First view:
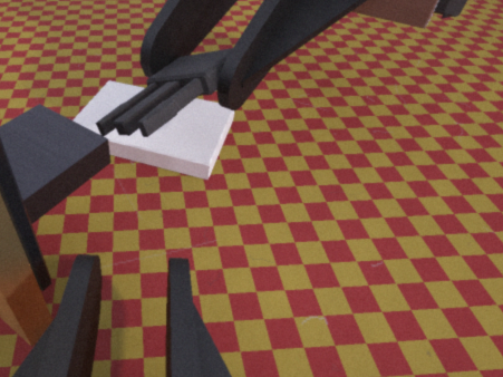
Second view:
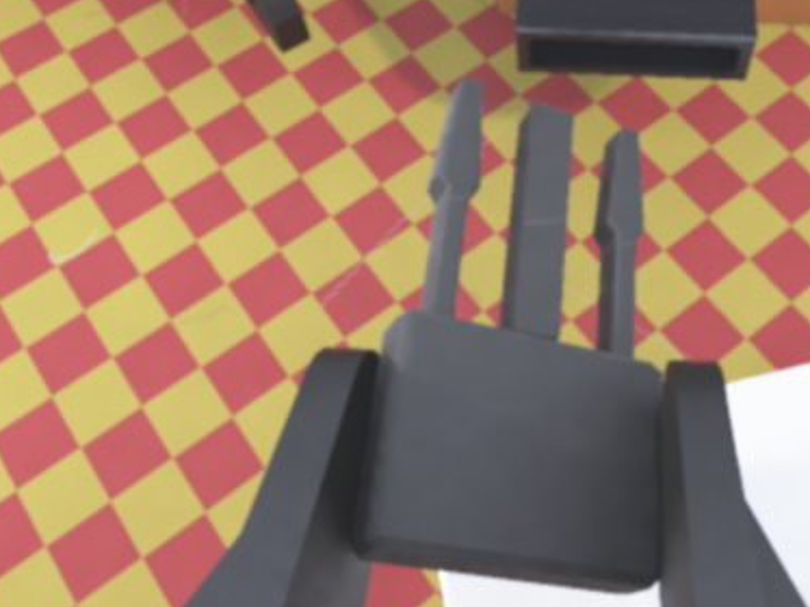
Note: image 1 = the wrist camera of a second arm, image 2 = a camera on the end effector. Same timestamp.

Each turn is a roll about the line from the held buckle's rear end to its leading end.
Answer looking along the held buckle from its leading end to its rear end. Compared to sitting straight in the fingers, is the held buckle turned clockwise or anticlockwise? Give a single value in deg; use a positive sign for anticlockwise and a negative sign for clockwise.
25

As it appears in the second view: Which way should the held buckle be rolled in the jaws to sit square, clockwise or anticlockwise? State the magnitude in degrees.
anticlockwise, 25°

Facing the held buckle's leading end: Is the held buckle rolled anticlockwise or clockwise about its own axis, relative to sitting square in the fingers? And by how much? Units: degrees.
anticlockwise, 25°
